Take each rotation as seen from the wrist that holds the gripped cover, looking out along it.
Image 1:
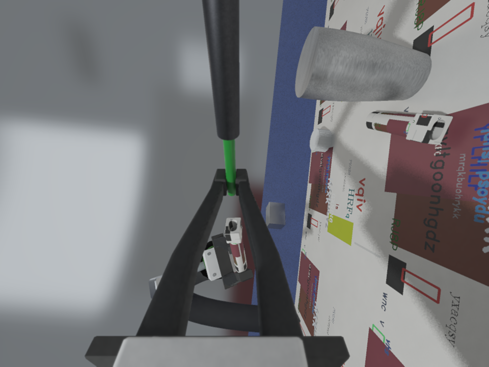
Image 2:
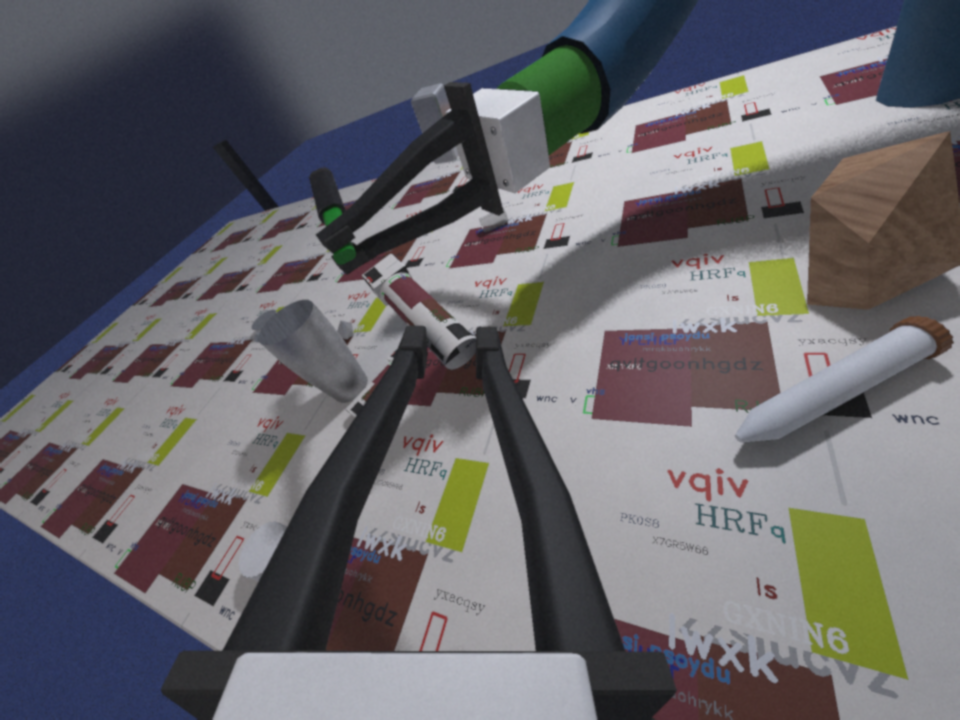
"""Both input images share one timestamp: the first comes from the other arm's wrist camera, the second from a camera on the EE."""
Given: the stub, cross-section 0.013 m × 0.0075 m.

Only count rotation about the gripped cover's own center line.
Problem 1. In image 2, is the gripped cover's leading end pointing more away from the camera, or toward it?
Away
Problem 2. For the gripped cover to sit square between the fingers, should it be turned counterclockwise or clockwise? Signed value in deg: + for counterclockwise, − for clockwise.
-20.3
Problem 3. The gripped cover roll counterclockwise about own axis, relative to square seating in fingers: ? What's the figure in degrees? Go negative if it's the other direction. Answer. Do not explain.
20.3
